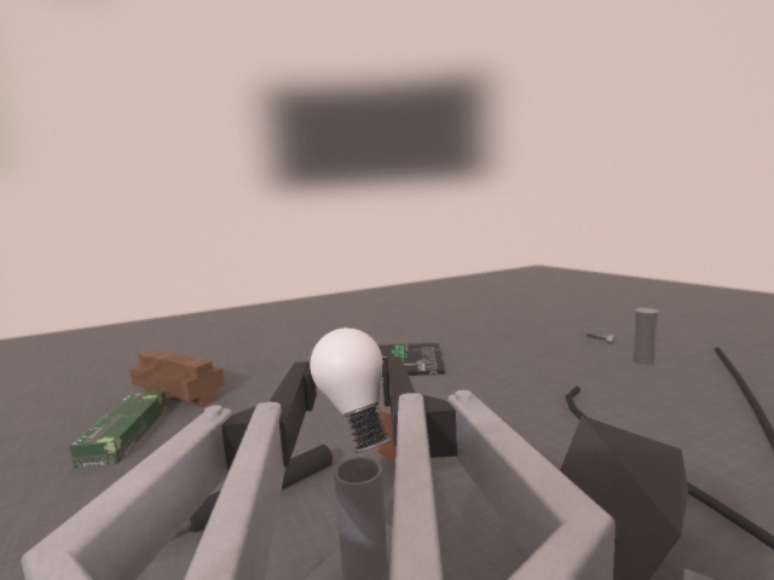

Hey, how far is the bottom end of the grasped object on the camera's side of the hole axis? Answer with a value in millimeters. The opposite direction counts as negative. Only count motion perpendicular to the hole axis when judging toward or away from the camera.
3.9
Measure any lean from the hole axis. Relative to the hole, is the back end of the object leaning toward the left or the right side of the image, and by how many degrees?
Toward the left side, 15 degrees
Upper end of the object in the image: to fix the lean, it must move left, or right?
right
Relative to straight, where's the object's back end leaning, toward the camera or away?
It's leaning away from the camera.
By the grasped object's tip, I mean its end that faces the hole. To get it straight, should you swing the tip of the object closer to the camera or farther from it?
farther
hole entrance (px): (357, 470)
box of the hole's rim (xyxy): [337, 458, 378, 482]
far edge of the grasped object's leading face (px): (375, 444)
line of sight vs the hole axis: 58°
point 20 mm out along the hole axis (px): (354, 419)
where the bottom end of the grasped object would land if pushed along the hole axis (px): (375, 474)
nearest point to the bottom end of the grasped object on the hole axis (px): (355, 442)
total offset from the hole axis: 7.3 mm
